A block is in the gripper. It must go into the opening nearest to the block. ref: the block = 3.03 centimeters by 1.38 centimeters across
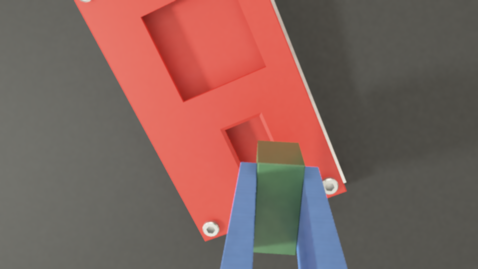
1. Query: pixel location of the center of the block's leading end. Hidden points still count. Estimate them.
[274, 181]
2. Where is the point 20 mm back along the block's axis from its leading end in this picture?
[277, 209]
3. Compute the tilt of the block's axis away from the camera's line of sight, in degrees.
25 deg
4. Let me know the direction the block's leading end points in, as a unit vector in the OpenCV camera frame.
[0.04, -0.31, 0.95]
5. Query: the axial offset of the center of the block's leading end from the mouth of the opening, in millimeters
16.4 mm
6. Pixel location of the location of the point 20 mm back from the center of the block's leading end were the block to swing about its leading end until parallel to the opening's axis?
[276, 211]
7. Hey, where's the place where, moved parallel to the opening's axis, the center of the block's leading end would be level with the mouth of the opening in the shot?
[273, 163]
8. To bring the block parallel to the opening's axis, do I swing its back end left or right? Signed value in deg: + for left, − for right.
1
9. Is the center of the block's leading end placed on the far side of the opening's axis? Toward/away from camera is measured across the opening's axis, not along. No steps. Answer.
Yes
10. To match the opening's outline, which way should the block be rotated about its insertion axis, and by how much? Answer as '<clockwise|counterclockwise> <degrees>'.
counterclockwise 27
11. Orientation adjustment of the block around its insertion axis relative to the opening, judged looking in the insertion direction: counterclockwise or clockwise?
counterclockwise
